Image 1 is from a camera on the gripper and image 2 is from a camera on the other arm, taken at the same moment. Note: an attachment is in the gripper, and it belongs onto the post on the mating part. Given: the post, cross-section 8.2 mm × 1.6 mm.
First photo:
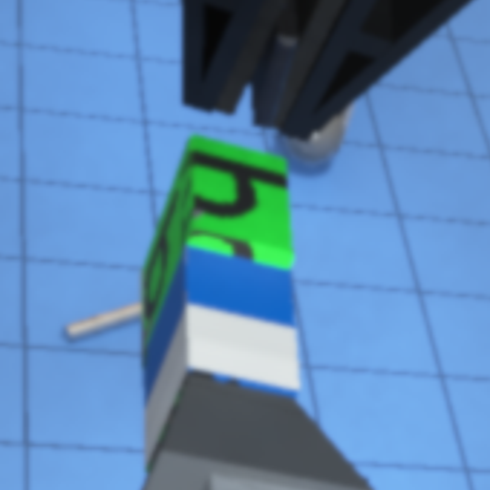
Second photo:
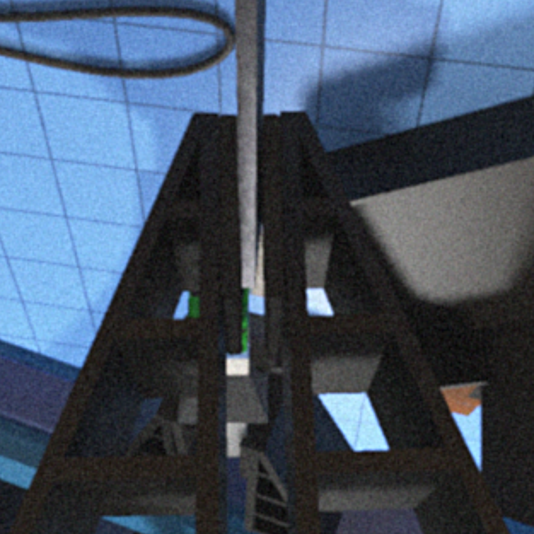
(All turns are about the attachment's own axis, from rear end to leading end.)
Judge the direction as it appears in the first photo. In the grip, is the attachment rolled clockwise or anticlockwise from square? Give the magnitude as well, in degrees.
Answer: clockwise, 20°

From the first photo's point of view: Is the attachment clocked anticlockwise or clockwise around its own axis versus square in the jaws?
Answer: clockwise

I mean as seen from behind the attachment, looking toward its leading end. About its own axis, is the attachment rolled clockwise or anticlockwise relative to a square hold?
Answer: clockwise
